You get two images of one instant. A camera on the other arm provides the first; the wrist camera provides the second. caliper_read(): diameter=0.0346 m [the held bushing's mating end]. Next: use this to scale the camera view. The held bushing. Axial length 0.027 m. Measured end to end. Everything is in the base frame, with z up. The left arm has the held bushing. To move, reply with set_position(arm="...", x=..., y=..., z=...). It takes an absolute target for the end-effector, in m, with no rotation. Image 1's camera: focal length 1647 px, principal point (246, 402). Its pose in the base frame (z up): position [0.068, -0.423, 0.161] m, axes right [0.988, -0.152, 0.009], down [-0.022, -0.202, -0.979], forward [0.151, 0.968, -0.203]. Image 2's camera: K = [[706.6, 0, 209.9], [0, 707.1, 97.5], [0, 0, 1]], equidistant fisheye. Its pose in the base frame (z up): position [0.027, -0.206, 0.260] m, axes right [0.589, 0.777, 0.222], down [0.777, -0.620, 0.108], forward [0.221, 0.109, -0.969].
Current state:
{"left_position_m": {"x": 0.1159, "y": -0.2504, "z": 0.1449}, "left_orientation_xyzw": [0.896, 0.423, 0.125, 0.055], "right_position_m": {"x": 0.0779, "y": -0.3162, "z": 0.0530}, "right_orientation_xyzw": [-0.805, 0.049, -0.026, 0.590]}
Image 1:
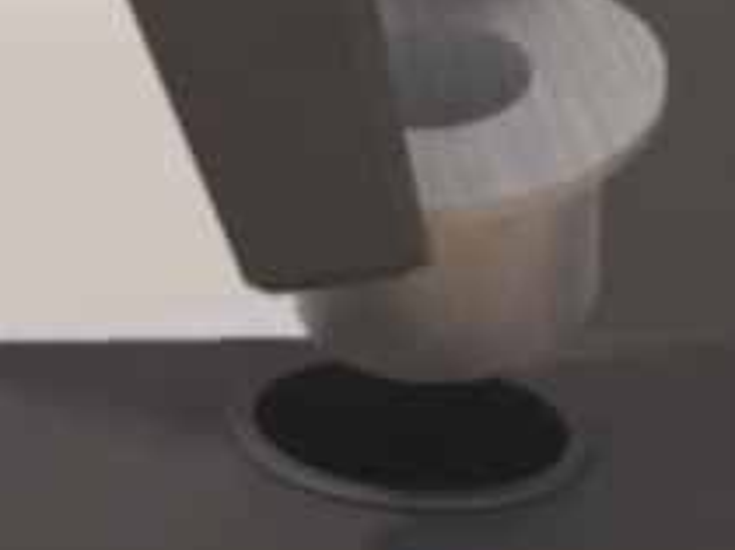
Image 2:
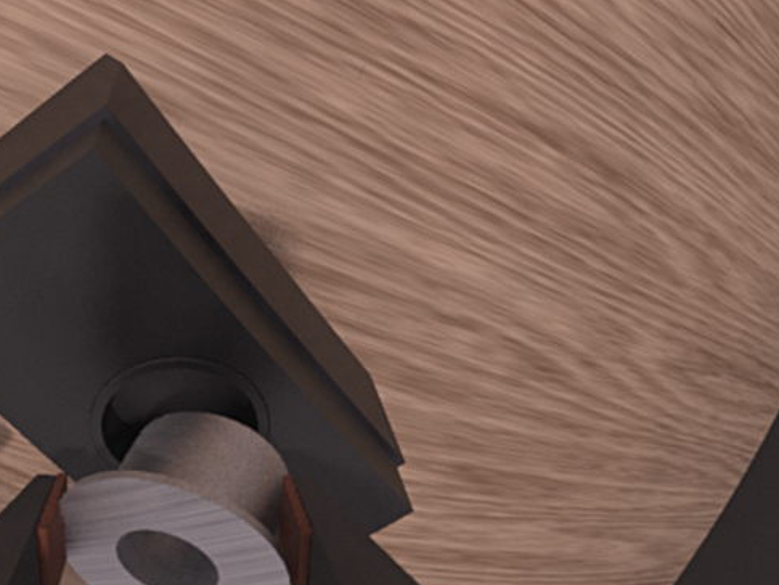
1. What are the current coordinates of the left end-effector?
{"x": 0.1159, "y": -0.2504, "z": 0.1449}
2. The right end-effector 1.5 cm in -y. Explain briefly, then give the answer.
Now at {"x": 0.0779, "y": -0.3162, "z": 0.0530}
Move by {"x": 0.0000, "y": -0.0150, "z": 0.0000}
x: 0.0779 + 0.0000 = 0.0779
y: -0.3162 - 0.0150 = -0.3312
z: 0.0530 + 0.0000 = 0.0530
Answer: set_position(arm="right", x=0.0779, y=-0.3312, z=0.0530)
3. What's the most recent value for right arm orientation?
[-0.805, 0.049, -0.026, 0.590]
